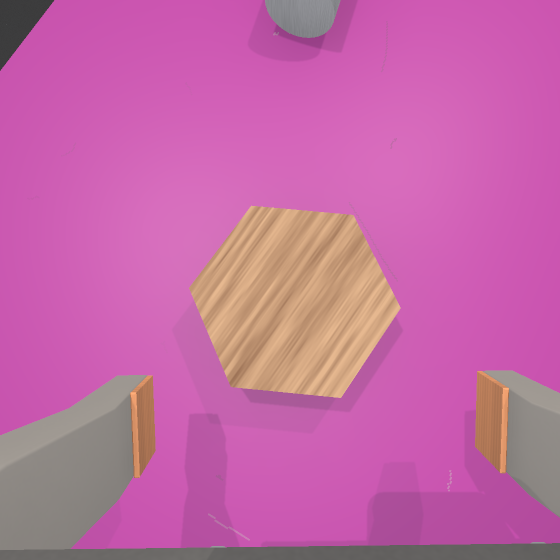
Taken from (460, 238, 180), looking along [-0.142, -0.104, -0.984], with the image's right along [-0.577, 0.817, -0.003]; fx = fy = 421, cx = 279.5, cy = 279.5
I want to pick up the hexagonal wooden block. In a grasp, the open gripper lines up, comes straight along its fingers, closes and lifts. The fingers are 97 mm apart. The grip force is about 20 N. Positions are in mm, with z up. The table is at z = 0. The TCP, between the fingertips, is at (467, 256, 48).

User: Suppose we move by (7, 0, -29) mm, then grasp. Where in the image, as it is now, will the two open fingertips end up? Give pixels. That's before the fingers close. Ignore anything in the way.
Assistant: (165, 417) and (429, 414)

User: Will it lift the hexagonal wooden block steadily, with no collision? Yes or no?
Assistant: No
